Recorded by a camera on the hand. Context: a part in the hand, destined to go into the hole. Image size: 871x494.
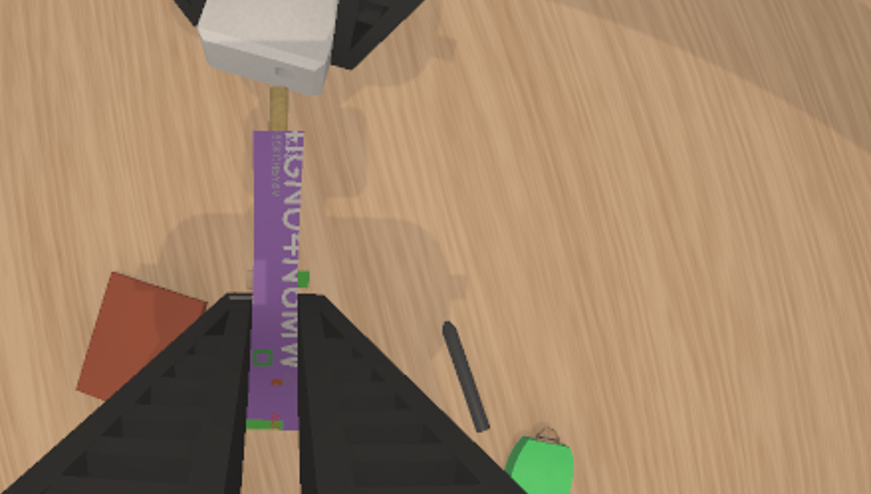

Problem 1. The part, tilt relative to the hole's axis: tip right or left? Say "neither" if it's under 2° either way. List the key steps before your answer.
Tip at [279, 89]
50 mm back along its center line: [273, 381]
If it were straight, that would be at [190, 367]
The difference has a component of 82.4 px right
At about 6.0 px/mm, that's 82.4 / 6.0 = 13.7 mm
Its tail end leans asin(13.7 / 50) = 16° that way, so its tip points left
=> left
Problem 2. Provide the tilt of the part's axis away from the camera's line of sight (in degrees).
73°
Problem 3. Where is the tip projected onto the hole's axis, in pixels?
[279, 90]
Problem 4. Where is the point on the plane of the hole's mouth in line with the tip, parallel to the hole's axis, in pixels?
[284, 72]
